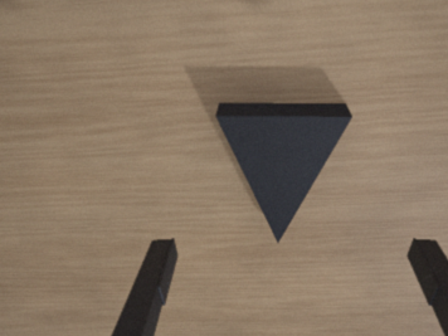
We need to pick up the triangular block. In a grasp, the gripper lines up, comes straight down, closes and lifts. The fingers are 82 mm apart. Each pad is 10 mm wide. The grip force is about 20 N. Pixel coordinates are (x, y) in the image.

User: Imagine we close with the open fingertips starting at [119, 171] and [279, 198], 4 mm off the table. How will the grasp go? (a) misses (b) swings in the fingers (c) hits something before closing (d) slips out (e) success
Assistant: c
